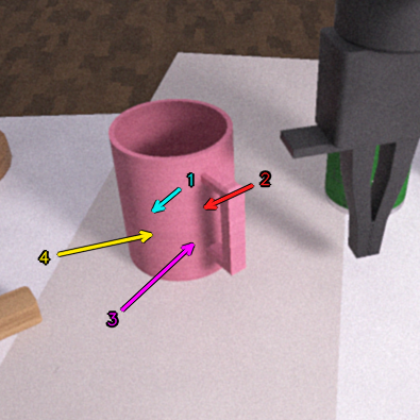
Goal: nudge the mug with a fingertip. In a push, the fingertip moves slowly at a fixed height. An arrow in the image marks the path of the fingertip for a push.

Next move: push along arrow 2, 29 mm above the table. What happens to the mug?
It slides along with almost no turn.
